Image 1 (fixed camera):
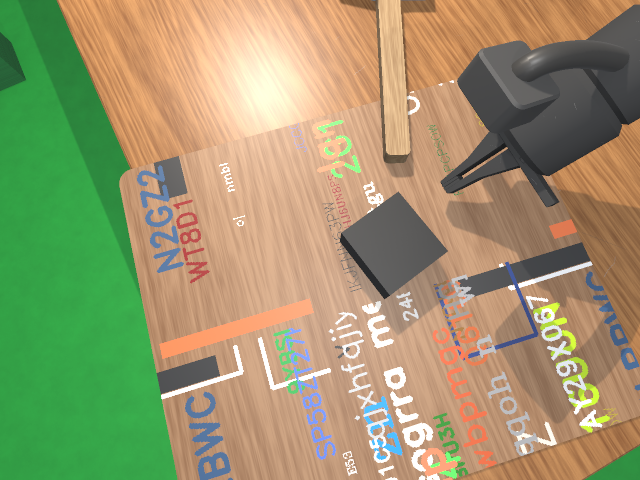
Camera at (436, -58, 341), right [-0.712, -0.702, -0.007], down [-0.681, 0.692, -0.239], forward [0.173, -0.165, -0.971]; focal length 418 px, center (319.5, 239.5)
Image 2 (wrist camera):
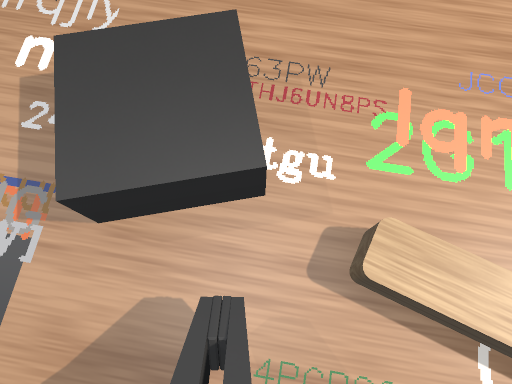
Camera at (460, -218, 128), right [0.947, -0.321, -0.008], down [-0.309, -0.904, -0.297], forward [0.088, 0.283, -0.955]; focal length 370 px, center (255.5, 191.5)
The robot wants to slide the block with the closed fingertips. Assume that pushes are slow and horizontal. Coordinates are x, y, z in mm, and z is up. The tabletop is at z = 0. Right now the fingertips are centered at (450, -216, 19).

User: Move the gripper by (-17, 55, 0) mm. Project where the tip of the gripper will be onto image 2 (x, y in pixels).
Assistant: (121, 156)

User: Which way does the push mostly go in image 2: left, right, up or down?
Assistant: up

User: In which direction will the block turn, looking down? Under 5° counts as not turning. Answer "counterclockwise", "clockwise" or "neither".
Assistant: clockwise
